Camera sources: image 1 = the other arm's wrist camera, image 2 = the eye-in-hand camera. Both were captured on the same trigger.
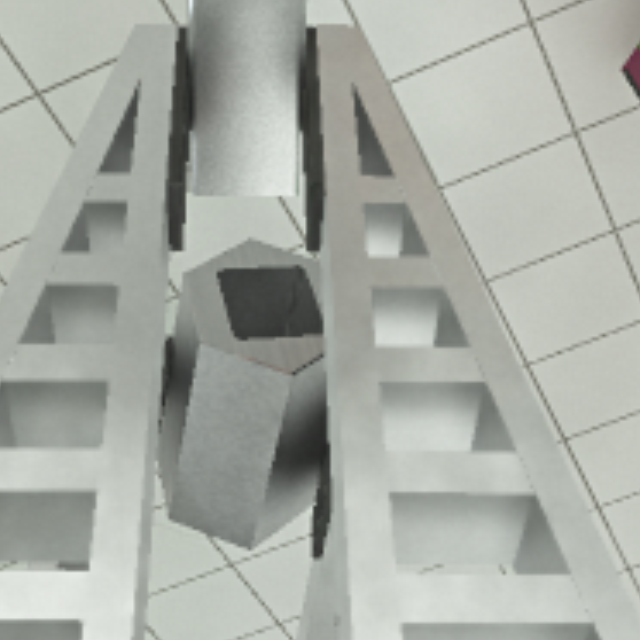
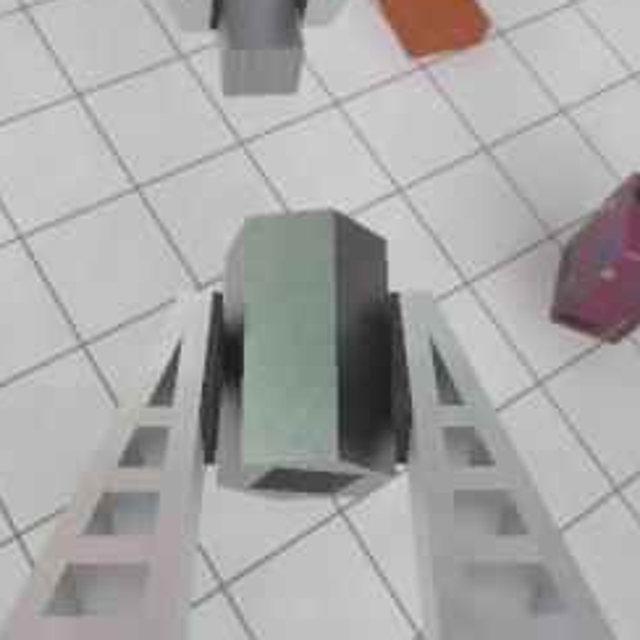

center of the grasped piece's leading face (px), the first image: (270, 301)
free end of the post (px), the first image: (245, 161)
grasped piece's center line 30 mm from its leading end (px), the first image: (239, 445)
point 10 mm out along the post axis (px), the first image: (245, 222)
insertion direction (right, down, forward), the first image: [0.01, -0.84, -0.55]
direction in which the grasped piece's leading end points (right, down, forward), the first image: [0.15, -0.84, -0.52]
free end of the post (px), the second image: (262, 73)
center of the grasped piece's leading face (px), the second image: (304, 245)
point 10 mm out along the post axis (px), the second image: (270, 125)
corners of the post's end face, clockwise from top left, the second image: (225, 50), (305, 47), (296, 93), (222, 97)
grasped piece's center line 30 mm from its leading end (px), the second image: (305, 432)
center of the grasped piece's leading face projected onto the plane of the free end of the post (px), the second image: (281, 89)
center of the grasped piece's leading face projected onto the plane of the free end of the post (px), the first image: (274, 136)
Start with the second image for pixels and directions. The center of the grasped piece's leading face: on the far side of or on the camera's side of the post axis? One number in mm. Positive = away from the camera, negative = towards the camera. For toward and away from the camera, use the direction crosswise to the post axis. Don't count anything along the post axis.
+5.3
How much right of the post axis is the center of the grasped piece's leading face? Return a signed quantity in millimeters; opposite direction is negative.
+2.7
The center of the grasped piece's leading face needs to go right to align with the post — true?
no
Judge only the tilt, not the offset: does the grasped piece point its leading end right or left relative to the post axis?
right
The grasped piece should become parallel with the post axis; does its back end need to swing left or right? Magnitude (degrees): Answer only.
right, 8°
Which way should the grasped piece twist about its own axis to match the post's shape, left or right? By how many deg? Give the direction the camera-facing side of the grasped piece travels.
left, 12°
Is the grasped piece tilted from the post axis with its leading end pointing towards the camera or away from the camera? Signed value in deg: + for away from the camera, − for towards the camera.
+3
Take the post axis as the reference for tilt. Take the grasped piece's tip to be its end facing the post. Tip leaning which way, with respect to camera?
Away from the camera.
